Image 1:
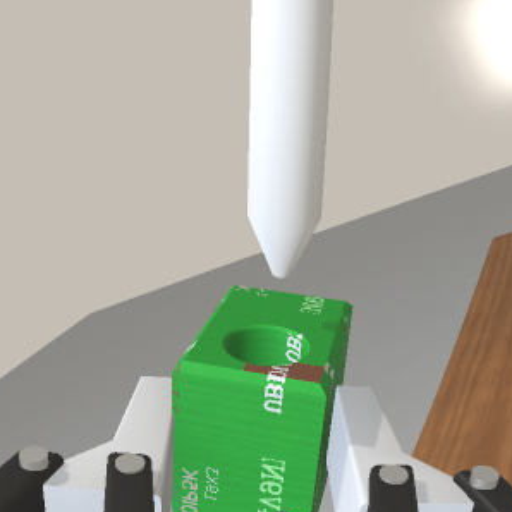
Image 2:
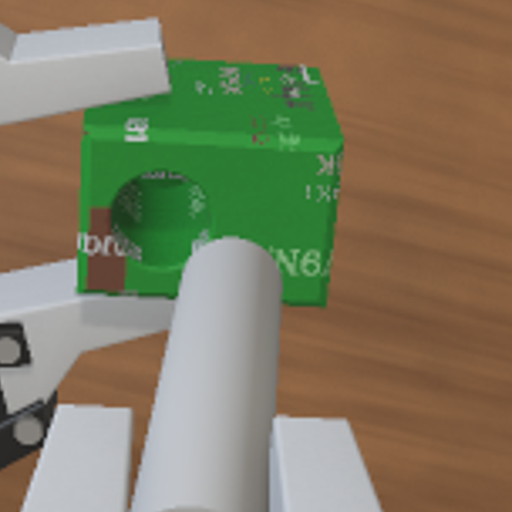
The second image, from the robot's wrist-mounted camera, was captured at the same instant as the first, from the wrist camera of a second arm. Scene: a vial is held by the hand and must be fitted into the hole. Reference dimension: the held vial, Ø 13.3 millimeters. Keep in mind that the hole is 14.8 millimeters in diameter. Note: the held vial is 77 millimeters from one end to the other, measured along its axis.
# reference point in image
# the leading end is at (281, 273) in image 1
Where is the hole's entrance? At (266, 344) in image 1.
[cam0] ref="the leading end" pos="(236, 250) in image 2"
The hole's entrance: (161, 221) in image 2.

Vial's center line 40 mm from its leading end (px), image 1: (290, 60)
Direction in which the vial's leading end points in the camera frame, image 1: [0.00, 0.87, 0.49]
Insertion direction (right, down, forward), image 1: [-0.03, 0.91, 0.41]
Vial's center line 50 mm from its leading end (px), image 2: (212, 425)
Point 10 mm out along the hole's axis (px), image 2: (160, 248)
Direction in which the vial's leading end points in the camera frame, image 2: [0.14, -0.40, 0.90]
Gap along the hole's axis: 9.6 mm
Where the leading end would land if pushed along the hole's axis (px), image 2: (233, 225)
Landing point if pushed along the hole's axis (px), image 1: (277, 319)

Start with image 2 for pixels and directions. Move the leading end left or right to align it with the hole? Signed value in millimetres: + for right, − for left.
-10.5

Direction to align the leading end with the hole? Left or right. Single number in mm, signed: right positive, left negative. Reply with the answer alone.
-10.5

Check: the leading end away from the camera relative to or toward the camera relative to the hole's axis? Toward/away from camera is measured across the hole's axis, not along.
Away

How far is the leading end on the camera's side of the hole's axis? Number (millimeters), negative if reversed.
-0.9

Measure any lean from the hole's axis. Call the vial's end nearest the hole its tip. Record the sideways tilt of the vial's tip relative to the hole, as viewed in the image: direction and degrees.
Right, 5.0°

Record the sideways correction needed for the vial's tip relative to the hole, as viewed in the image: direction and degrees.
Left, 5.0°
